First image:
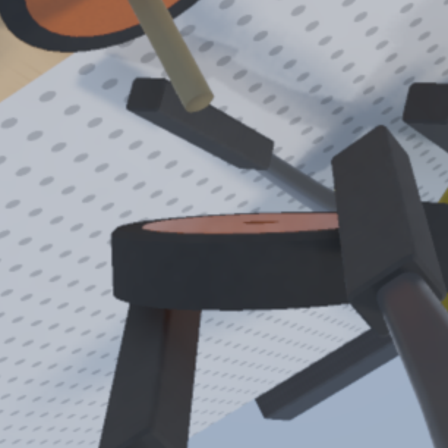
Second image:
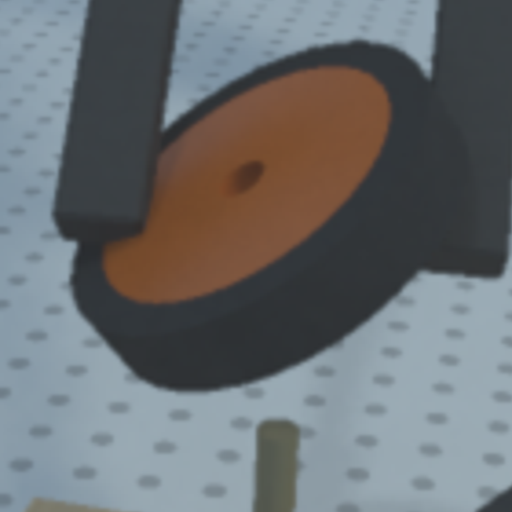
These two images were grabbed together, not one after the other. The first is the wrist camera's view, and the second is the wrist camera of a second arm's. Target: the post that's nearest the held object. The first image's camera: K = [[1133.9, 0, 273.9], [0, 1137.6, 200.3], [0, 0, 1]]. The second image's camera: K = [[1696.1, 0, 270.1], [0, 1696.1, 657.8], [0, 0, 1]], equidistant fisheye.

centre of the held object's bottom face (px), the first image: x=260, y=222
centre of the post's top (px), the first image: x=199, y=102
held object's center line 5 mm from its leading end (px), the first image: x=261, y=258
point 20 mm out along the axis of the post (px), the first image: x=260, y=215
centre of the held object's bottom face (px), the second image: x=289, y=242
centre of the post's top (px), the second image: x=278, y=429
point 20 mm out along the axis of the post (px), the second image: x=287, y=261
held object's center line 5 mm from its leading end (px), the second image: x=263, y=208
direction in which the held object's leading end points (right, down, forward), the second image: [0.52, 0.55, 0.65]
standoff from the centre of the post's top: 21 mm
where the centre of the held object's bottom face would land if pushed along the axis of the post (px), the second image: x=279, y=422
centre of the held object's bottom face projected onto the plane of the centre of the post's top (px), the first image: x=195, y=99

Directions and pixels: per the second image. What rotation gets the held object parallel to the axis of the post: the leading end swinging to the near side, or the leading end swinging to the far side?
near side

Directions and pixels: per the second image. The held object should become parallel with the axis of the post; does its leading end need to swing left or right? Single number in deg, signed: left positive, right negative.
33

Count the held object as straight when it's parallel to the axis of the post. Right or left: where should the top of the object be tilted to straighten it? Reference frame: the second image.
right

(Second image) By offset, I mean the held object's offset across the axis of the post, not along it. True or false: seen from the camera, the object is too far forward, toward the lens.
False

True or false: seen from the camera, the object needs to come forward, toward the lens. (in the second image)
True

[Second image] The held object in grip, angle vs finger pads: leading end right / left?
right

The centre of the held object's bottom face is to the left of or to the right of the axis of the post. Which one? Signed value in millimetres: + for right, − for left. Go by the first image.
0
